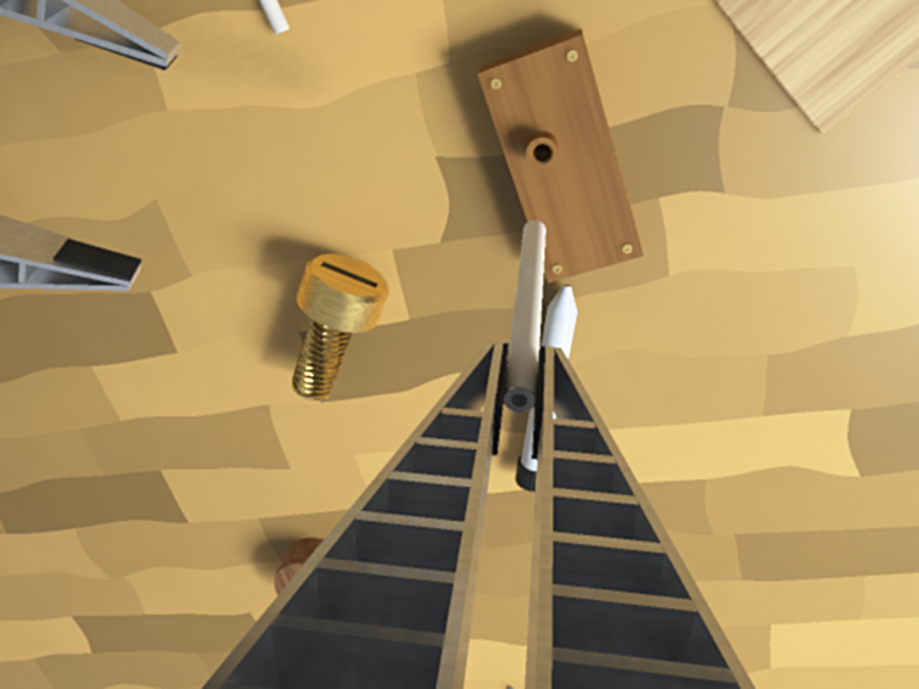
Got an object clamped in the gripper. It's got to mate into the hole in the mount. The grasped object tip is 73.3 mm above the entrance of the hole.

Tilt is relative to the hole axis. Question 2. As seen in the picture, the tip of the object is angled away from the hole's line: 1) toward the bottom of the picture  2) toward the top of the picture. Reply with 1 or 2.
2
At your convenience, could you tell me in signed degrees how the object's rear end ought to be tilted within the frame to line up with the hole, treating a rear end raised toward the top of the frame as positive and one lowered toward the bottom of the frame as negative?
+2.7°
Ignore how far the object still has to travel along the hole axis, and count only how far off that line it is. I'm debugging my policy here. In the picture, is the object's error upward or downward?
Downward
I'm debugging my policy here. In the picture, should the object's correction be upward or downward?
Upward
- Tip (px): (534, 230)
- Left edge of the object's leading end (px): (523, 229)
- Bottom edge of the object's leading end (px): (534, 240)
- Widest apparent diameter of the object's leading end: 22 px
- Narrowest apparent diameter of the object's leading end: 20 px
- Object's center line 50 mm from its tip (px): (527, 313)
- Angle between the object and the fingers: 0.0 degrees
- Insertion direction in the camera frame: [0.12, -0.48, 0.87]
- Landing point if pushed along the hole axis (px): (541, 162)
